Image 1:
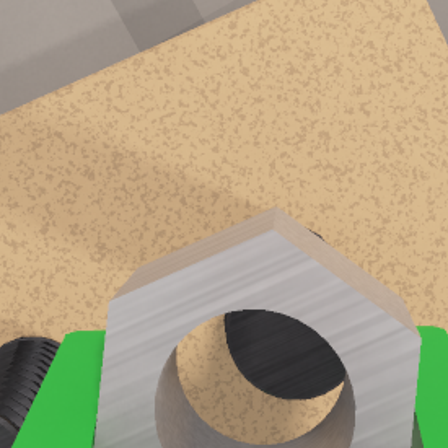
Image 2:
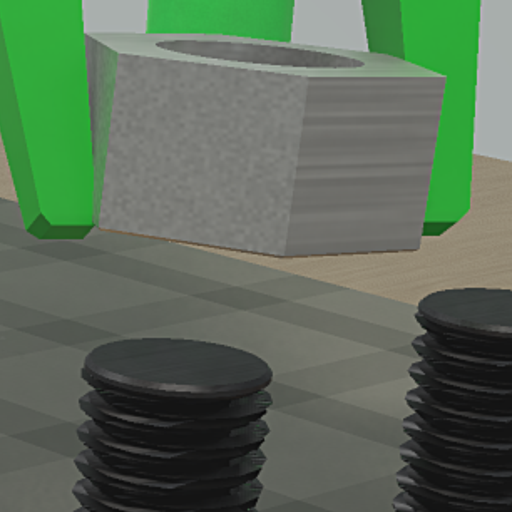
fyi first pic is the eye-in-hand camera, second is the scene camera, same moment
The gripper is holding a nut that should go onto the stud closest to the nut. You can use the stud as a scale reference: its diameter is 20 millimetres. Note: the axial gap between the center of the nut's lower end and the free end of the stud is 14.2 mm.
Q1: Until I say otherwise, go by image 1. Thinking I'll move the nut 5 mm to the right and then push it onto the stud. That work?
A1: Not yet. Swing the nut's rear end 3 degrees to the right and 2 degrees toward the top of the picture, pivoting on its leading end. Then make that move, and guide it straight on.
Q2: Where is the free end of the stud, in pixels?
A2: (295, 329)
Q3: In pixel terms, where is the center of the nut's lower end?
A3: (261, 358)
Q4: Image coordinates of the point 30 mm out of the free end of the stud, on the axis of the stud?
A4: (310, 400)
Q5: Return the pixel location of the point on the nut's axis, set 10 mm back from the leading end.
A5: (257, 387)
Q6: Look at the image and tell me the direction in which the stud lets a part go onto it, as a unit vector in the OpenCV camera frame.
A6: [0.01, 0.06, 1.00]
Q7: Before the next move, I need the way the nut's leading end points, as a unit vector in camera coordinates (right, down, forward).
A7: [0.06, 0.02, 1.00]
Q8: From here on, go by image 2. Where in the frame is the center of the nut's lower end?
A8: (236, 224)
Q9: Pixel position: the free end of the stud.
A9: (178, 361)
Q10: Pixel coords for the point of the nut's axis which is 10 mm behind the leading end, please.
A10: (250, 124)
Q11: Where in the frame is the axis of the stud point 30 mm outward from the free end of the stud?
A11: (205, 66)
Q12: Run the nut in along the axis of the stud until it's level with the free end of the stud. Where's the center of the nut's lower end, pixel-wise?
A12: (223, 360)
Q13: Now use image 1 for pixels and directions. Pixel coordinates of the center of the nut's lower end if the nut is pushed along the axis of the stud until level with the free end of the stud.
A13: (260, 330)
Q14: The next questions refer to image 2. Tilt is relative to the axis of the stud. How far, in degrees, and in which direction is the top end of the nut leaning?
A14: 2° to the right
